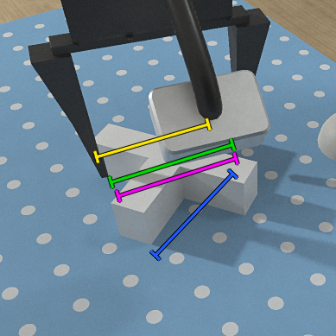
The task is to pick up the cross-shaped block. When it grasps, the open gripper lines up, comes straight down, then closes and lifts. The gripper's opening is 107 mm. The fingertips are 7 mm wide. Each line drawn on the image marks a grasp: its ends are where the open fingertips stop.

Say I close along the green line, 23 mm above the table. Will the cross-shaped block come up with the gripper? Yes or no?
Yes
